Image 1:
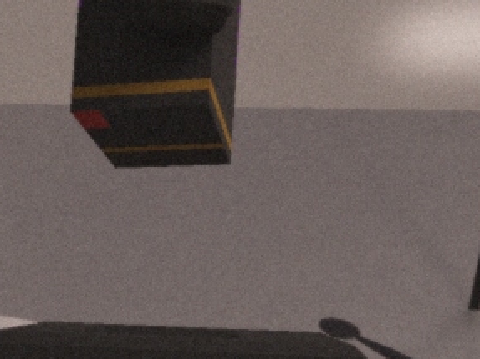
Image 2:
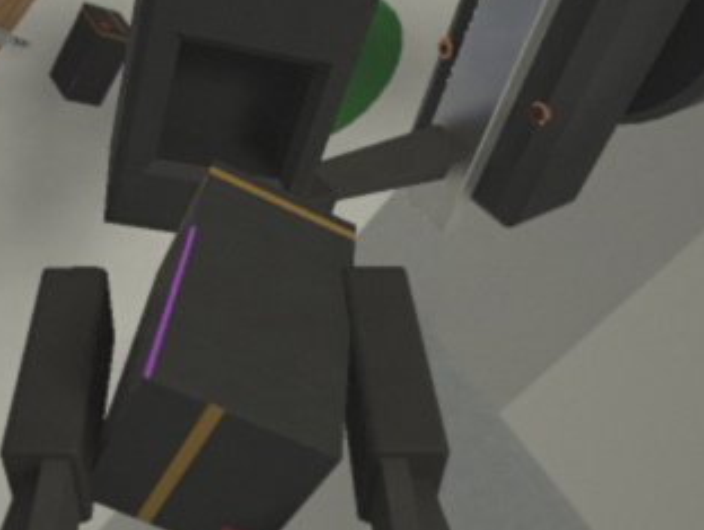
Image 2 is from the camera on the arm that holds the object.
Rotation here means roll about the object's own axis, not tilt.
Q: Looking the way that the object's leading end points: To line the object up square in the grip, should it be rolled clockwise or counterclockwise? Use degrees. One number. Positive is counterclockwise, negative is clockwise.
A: +24.0
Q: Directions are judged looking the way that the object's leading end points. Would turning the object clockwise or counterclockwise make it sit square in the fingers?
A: Counterclockwise
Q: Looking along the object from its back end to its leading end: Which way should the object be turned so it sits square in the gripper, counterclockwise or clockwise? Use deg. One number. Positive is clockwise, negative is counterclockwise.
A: -24.0
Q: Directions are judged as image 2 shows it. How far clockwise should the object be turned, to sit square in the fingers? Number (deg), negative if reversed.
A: -24.0
